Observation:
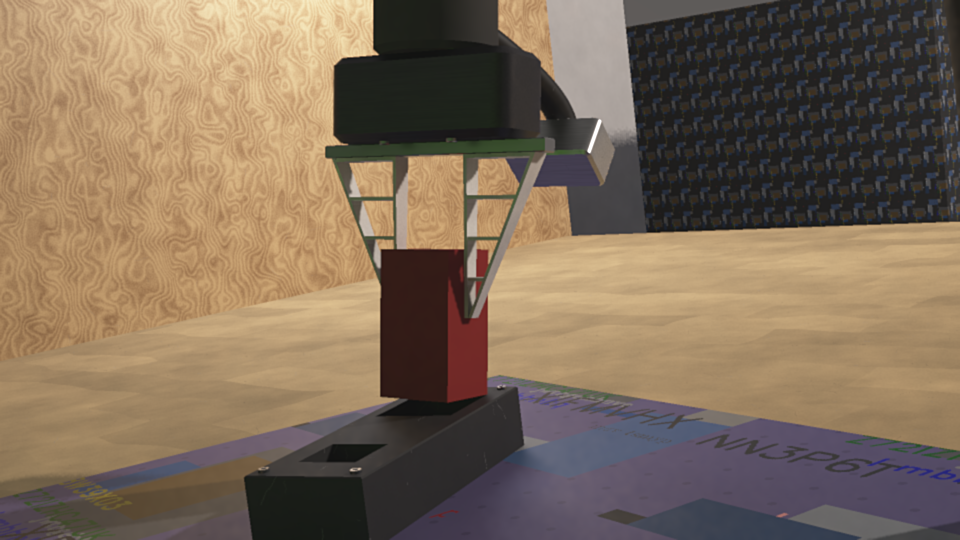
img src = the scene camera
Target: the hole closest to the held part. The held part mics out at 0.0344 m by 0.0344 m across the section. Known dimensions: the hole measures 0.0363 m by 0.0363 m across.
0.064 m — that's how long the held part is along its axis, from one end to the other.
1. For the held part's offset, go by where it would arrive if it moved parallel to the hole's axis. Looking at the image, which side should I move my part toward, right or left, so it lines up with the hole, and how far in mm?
Left, 1.7 mm
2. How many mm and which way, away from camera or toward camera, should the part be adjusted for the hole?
3.5 mm toward the camera.
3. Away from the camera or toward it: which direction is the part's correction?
Toward the camera.
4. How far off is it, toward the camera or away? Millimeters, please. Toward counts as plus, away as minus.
-3.5 mm
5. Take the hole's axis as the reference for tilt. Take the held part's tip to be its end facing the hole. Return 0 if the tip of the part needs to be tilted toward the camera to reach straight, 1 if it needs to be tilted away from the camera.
1
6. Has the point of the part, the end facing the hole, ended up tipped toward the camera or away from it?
Toward the camera
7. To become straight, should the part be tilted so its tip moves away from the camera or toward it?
It should be tilted so its tip moves away from the camera.
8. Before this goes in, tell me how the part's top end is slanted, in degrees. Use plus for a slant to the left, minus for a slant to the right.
-7°
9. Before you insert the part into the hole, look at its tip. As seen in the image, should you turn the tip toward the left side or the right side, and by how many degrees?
The right side, 7 degrees
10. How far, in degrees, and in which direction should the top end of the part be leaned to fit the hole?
7° to the left
